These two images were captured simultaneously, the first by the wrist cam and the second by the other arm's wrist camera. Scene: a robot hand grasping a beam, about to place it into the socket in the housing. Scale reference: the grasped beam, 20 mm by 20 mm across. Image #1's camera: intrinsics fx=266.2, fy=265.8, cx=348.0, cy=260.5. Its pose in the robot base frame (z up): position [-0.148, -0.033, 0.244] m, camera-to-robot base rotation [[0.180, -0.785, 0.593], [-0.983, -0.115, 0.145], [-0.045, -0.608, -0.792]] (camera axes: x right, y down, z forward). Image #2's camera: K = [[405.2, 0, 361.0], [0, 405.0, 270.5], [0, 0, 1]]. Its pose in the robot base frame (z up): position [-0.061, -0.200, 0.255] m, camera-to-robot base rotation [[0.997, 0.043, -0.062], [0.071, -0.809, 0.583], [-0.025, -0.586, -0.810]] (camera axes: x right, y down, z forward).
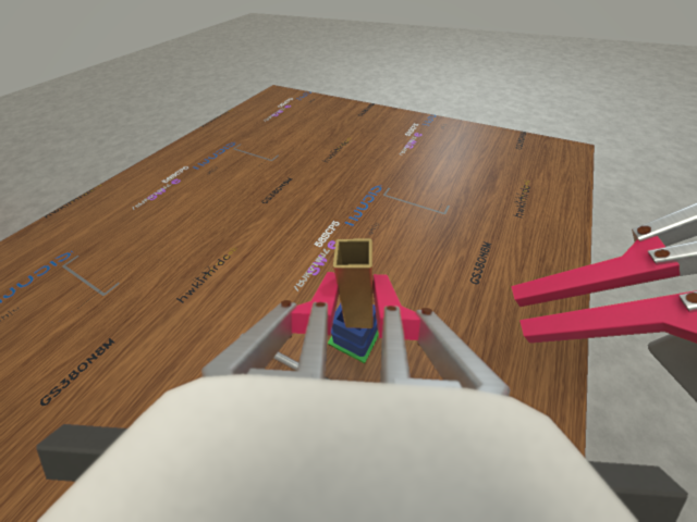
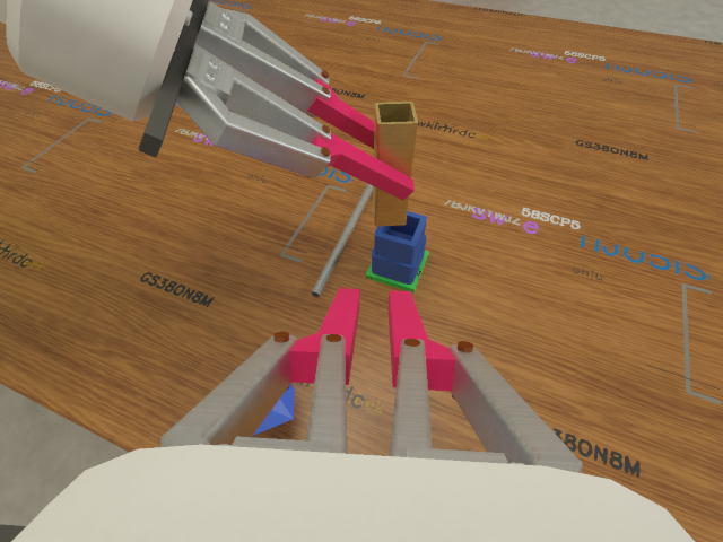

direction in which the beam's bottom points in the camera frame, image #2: [0.00, 0.61, 0.79]
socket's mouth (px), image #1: [354, 313]
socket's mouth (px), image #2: [400, 225]
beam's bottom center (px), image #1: [359, 315]
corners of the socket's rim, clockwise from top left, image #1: [348, 298], [371, 308], [360, 330], [336, 319]
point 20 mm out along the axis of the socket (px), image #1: [353, 301]
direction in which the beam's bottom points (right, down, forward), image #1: [0.08, 0.63, 0.77]
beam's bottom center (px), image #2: [388, 214]

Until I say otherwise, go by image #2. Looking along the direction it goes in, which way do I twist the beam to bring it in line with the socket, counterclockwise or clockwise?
Twist it 25° clockwise.

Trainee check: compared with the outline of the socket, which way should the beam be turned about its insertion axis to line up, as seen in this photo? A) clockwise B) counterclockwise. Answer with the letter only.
A
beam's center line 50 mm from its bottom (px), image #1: [355, 276]
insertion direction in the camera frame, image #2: [0.02, 0.59, 0.81]
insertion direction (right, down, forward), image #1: [0.05, 0.61, 0.79]
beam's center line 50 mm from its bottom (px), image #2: [393, 148]

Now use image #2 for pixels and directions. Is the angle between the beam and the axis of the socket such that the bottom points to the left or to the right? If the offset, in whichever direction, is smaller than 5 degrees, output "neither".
neither

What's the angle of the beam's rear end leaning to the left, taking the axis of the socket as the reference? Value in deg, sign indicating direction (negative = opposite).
-1

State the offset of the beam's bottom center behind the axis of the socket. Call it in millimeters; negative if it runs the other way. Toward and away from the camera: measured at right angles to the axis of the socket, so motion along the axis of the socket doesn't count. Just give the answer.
-6.0

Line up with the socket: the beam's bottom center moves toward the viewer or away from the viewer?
away
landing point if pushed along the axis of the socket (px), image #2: [388, 231]
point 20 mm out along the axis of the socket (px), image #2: [402, 204]
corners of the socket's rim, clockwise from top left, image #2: [391, 210], [420, 218], [411, 241], [380, 232]
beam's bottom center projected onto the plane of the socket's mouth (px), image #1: [359, 324]

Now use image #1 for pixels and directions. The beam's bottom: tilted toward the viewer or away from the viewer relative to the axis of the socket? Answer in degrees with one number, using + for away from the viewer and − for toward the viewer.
-2

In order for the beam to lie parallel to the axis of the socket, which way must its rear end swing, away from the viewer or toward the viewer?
toward
